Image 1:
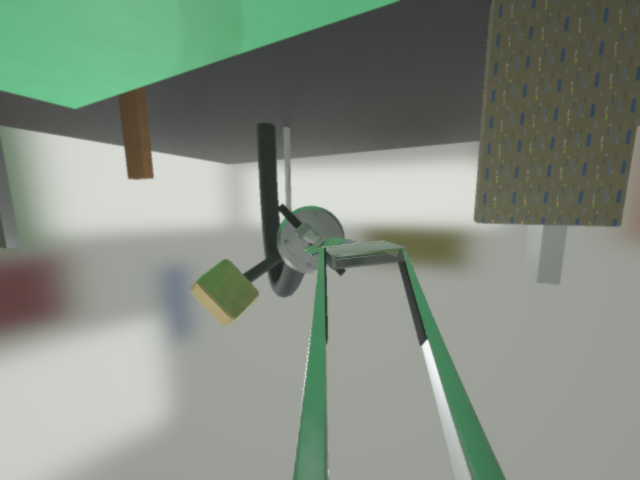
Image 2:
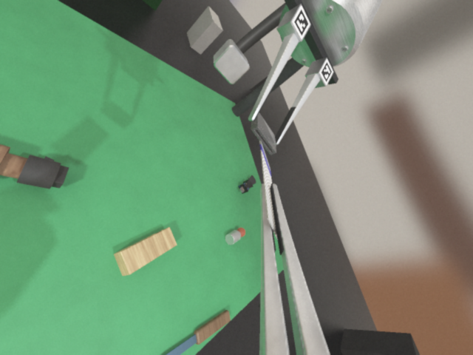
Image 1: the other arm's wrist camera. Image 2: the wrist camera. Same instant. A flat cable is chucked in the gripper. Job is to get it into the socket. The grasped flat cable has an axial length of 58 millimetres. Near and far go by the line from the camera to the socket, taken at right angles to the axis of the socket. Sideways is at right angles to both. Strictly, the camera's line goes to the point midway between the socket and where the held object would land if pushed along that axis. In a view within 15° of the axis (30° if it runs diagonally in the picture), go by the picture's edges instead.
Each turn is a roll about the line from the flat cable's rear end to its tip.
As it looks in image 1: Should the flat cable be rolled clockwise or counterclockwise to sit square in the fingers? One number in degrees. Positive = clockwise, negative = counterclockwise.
-23
